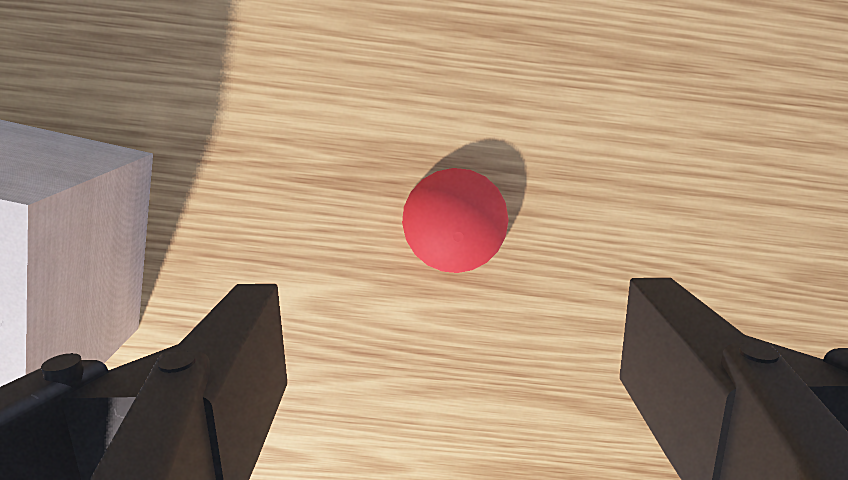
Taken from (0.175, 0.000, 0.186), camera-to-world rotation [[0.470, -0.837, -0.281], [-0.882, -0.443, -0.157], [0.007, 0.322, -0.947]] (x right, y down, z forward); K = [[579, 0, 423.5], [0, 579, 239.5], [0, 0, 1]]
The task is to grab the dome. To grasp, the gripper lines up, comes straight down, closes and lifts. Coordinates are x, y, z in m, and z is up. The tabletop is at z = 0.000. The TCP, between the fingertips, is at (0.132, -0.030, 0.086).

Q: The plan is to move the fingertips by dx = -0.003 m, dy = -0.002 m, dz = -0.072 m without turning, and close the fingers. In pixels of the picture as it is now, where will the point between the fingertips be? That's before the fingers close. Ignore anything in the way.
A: (439, 234)

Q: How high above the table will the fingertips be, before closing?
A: 0.014 m

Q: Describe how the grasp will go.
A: It slips out of the fingers as they lift.

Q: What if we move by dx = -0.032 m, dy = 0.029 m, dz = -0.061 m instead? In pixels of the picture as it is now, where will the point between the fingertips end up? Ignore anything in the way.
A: (306, 281)

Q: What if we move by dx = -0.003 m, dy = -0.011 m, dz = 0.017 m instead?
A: (505, 422)

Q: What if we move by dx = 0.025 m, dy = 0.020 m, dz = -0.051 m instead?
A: (421, 129)

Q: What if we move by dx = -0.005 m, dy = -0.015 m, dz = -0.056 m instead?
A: (478, 277)
